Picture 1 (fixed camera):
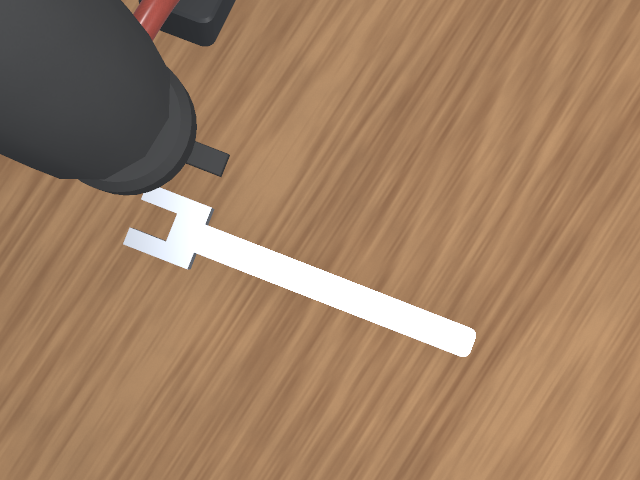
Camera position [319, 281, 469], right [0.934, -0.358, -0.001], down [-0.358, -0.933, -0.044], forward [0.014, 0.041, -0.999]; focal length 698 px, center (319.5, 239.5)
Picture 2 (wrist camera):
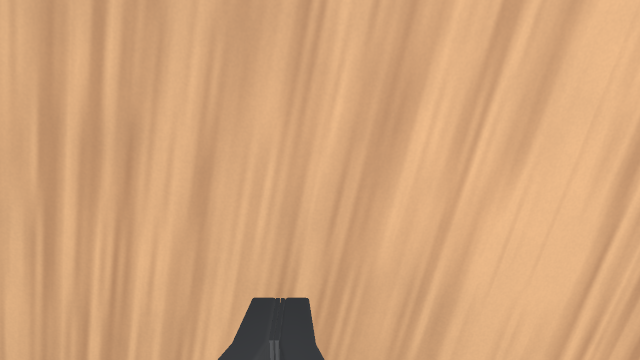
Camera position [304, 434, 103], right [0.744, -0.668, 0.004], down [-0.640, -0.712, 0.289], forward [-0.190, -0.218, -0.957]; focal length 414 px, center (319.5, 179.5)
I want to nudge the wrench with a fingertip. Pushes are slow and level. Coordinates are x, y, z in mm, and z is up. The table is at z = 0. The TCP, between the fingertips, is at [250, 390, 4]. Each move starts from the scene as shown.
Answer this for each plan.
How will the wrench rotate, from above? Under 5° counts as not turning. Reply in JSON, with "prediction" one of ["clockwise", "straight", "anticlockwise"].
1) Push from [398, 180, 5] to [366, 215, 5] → {"prediction": "straight"}
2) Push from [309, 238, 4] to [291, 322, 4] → {"prediction": "straight"}
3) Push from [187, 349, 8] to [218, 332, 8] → {"prediction": "straight"}
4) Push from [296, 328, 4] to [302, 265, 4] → {"prediction": "straight"}
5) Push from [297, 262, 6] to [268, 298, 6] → {"prediction": "straight"}
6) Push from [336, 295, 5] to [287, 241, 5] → {"prediction": "clockwise"}
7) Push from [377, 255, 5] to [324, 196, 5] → {"prediction": "clockwise"}
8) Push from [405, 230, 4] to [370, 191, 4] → {"prediction": "clockwise"}
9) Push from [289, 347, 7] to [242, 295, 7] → {"prediction": "anticlockwise"}
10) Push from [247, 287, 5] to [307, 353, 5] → {"prediction": "clockwise"}
